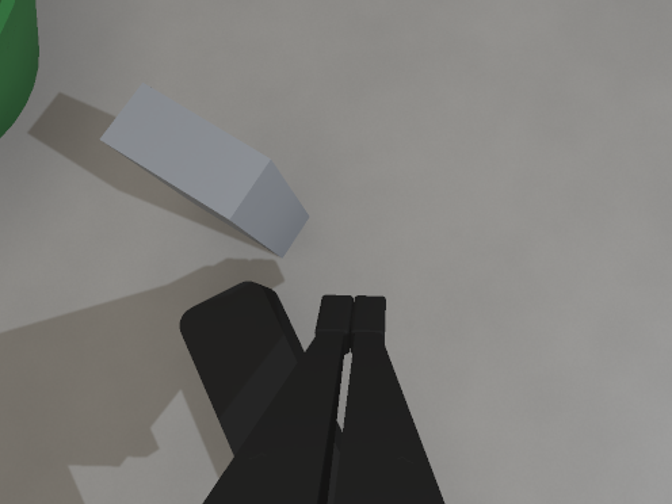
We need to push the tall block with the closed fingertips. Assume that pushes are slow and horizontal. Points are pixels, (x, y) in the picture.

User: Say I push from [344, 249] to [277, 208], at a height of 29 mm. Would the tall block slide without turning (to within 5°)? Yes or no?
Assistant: Yes
